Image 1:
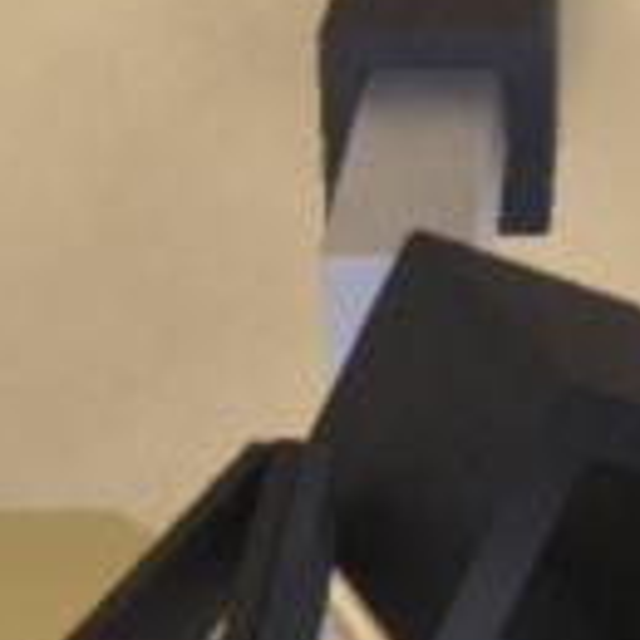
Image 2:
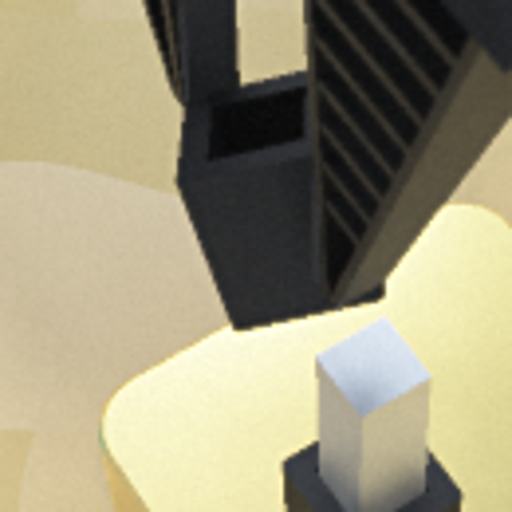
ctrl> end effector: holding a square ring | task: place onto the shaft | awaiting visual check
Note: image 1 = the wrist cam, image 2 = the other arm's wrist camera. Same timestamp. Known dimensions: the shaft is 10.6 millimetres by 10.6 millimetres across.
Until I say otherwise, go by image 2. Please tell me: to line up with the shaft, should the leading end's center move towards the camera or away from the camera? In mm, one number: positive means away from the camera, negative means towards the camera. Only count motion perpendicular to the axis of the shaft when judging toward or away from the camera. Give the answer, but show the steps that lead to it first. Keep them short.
Image 2: leading end at (310, 272), shaft at (373, 366)
Image 1: leading end at (467, 398), shaft at (397, 324)
Let g be the gap along the axis, d the offset away from image 2's camera, and s the offset to the right in image 2
s ≈ -7.6 mm
In image 2 it looks 11.2 mm out along the axis: 0.48 g + 0.88 d + 0.02 s = 11.2
In image 1 it looks 5.2 mm across the axis (right is positive): 0.94 d - 0.35 s = 5.2
Solving: g = 18.7 mm, d = 2.7 mm
Answer: -2.7

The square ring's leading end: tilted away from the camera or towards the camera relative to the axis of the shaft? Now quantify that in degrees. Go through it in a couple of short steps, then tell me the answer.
Leading end at (310, 272)
20 mm back along its center line: (262, 136)
If it were straight, that would be at (307, 180)
The difference has a component of 54.8 px away from the camera
At about 7.31 px/mm, that's 54.8 / 7.31 = 7.5 mm
Its back end leans asin(7.5 / 20) = 22° that way, so its leading end points towards the camera
Answer: towards, 22°

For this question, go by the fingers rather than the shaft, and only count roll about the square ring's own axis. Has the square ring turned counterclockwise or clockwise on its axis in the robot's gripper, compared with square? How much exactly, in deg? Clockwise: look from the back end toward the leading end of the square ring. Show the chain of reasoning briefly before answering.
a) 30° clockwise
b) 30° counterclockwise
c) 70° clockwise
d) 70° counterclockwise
Across its leading end, its midline runs from (236, 288) to (385, 255)
Square in the fingers, that would run from (244, 309) to (375, 235)
So it's rolled about 30° clockwise
Answer: a

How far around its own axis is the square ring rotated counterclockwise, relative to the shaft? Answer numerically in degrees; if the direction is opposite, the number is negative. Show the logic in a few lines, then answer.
Across its leading end, its midline runs from (236, 288) to (385, 255)
Matched to the shaft, that would run from (245, 309) to (375, 234)
So it's rolled about 30° clockwise
Answer: -30

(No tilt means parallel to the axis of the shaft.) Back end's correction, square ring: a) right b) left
a

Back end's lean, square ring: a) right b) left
b
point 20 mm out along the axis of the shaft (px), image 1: (367, 476)
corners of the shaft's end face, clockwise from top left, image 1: (318, 256), (471, 256), (475, 391), (325, 391)
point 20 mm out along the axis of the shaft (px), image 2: (374, 285)
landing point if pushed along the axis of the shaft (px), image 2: (313, 348)
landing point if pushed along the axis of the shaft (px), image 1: (486, 260)

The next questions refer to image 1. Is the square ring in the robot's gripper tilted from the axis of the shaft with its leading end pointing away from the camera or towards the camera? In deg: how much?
away, 6°
